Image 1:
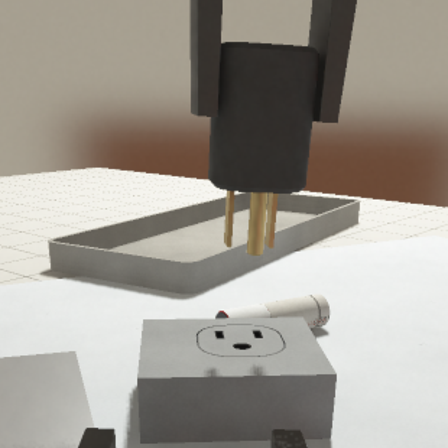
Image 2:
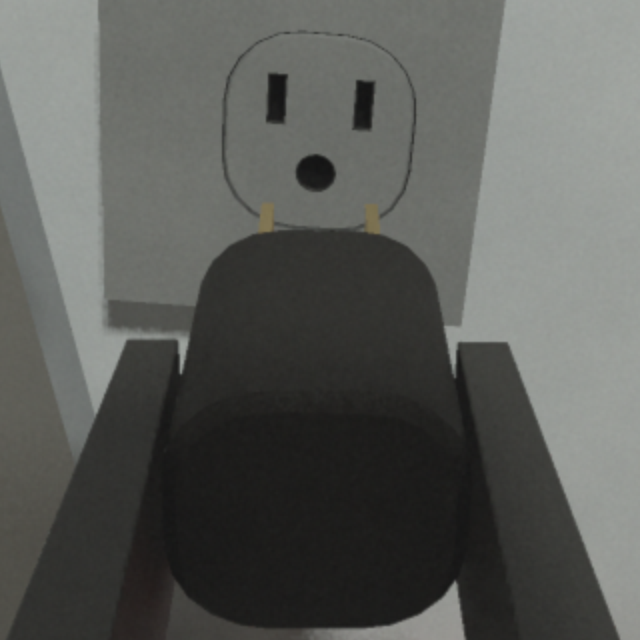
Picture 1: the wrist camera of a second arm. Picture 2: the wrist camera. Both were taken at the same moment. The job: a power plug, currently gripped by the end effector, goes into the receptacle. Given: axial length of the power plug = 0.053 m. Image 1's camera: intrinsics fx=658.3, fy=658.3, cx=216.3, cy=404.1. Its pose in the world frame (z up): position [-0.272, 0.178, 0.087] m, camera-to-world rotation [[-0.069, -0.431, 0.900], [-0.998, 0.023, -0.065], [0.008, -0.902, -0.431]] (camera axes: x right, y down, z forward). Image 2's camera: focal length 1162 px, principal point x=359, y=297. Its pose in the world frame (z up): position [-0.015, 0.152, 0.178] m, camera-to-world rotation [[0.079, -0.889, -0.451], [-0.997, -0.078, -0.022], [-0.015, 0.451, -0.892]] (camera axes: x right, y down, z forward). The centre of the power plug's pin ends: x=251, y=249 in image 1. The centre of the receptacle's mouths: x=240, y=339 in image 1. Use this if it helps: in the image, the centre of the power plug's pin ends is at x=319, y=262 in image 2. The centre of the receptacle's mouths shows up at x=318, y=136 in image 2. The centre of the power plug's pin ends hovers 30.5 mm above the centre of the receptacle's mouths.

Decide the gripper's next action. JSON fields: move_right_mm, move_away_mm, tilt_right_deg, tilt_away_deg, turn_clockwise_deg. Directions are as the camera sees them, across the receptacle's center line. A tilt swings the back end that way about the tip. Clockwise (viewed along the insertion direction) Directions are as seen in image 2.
{"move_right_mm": -2.3, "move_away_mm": -6.1, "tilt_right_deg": -2, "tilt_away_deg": 0, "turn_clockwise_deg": 3}
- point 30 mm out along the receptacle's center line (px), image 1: x=242, y=246
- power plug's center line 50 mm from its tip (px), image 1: x=264, y=59
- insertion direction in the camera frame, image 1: [-0.01, 0.90, 0.43]
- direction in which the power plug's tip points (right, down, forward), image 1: [-0.05, 0.90, 0.43]
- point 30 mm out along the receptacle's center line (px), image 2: x=306, y=214
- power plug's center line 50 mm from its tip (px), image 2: x=316, y=505
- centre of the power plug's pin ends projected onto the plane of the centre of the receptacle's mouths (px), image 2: x=328, y=176
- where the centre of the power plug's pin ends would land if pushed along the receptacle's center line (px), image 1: x=248, y=346
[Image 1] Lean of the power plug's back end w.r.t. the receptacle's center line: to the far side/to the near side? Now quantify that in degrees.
0°
